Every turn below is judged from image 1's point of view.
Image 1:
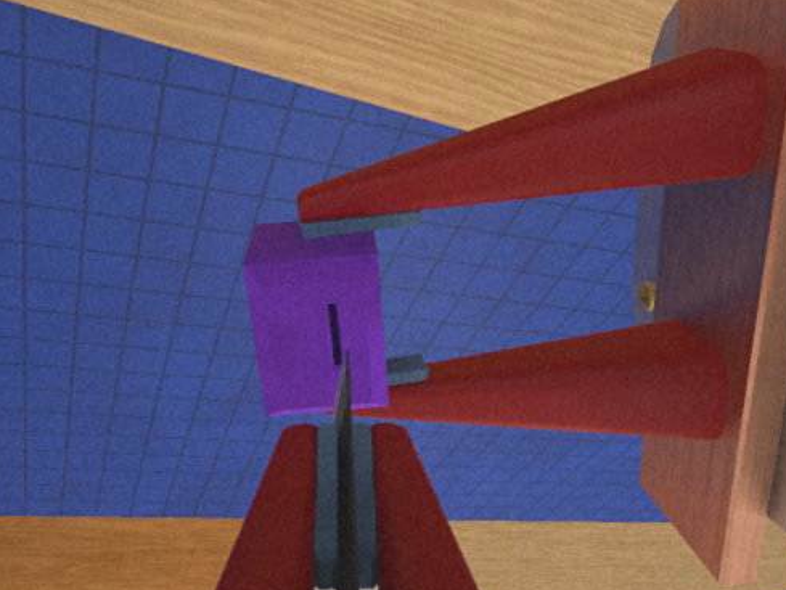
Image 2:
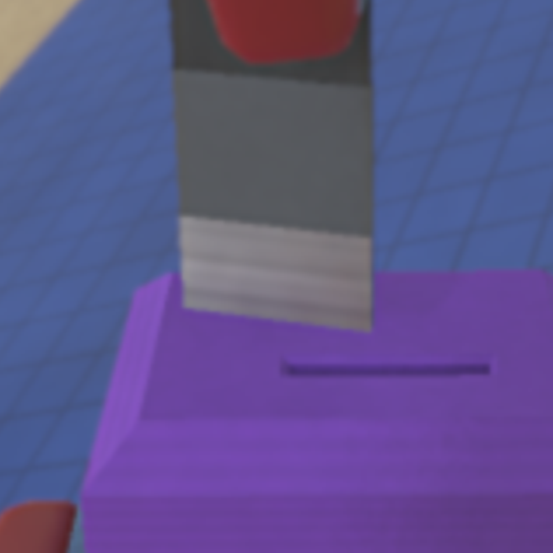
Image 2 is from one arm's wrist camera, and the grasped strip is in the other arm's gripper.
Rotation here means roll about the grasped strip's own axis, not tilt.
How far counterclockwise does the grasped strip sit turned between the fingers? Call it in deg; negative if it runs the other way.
-11
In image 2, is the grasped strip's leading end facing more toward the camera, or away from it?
Away
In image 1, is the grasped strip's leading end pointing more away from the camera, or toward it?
Away
